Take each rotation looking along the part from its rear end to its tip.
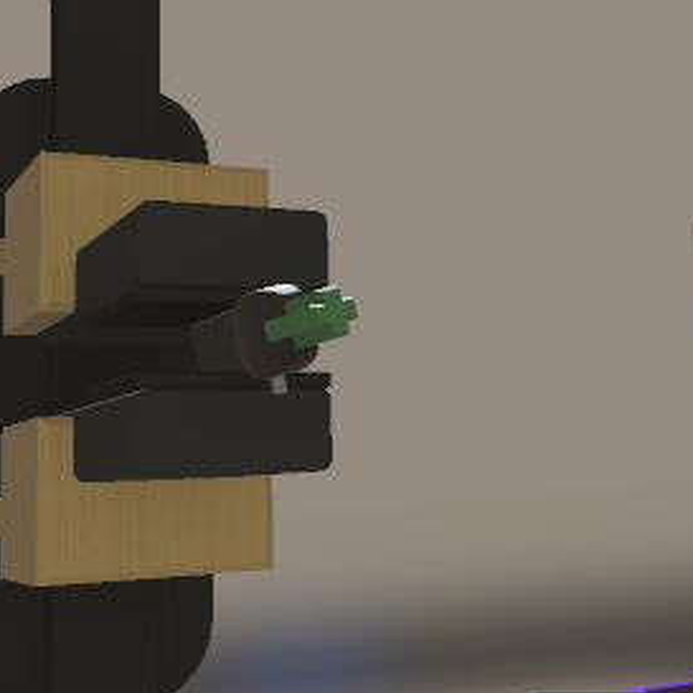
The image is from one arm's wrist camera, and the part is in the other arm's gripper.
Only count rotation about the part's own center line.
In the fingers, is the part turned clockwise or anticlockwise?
clockwise
